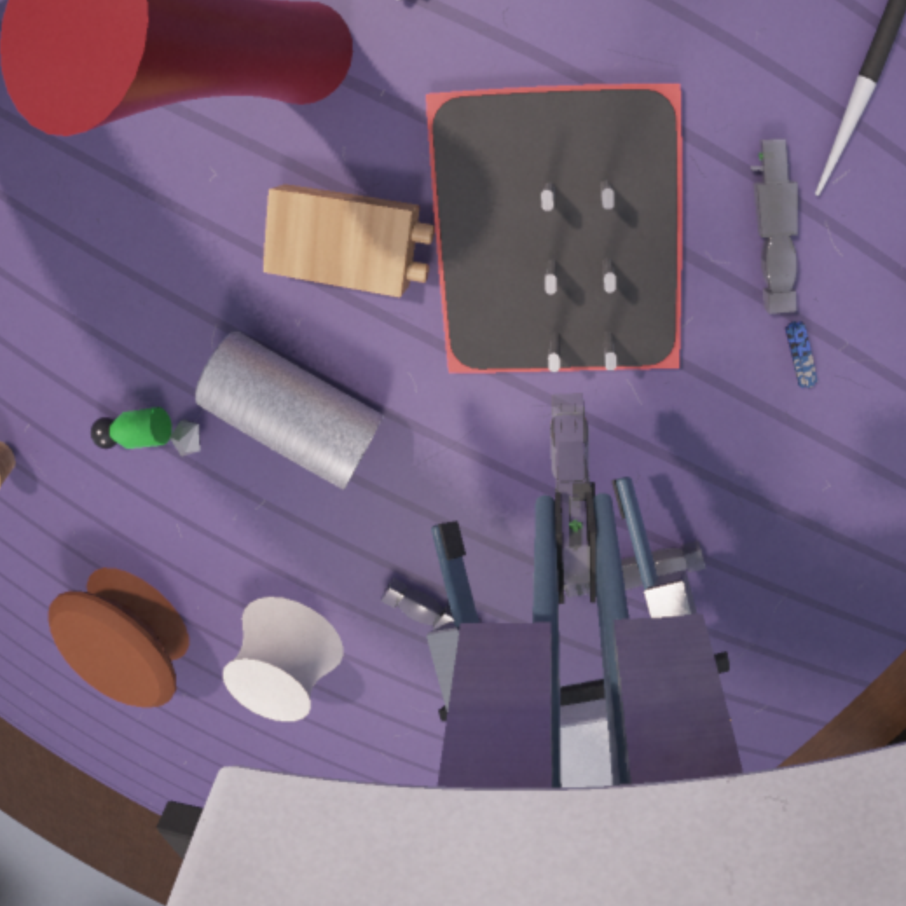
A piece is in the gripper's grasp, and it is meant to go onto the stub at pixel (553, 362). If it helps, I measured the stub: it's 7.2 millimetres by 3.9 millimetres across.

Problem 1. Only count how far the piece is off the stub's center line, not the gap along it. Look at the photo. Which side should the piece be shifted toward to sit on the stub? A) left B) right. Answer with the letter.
A

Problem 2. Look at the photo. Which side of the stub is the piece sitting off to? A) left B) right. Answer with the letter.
B

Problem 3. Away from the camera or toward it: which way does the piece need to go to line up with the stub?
away

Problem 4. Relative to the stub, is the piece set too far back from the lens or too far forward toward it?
Too far forward toward the lens, 8.3 mm.

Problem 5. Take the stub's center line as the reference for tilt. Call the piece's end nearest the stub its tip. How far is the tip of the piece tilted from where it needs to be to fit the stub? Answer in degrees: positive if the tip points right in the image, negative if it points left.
-2°

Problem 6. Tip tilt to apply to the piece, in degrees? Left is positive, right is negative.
-2°

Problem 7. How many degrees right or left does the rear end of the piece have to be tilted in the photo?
2° left.
